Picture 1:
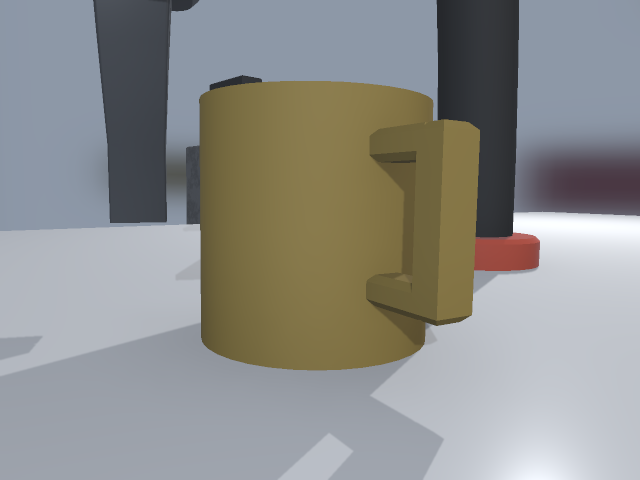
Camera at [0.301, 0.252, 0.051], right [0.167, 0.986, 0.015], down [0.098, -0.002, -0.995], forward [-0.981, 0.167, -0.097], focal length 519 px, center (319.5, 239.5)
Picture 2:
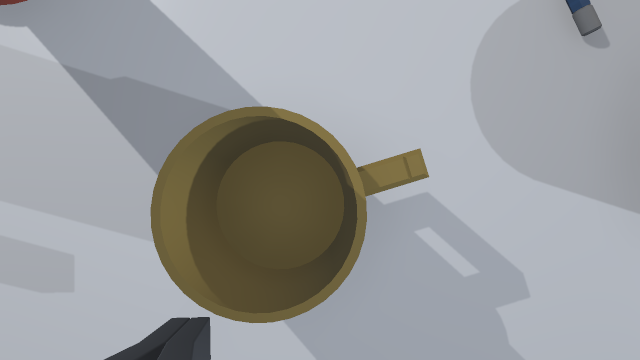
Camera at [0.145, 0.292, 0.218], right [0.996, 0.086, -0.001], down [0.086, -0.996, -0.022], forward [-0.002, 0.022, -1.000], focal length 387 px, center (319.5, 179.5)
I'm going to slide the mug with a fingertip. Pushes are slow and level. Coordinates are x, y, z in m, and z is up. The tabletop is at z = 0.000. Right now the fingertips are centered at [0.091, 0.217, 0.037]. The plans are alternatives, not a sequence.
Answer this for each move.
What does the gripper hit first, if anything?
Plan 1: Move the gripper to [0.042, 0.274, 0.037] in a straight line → Nothing
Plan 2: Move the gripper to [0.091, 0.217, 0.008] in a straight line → Nothing
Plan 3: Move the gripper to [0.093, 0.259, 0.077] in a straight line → The mug
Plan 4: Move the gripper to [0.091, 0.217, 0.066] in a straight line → Nothing
